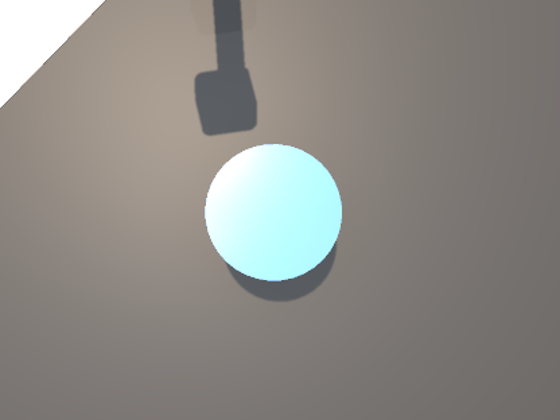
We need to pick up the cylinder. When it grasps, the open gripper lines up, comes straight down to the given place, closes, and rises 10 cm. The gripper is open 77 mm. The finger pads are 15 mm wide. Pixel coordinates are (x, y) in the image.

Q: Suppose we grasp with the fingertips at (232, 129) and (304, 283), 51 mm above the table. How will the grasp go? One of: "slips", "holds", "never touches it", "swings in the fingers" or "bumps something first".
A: never touches it
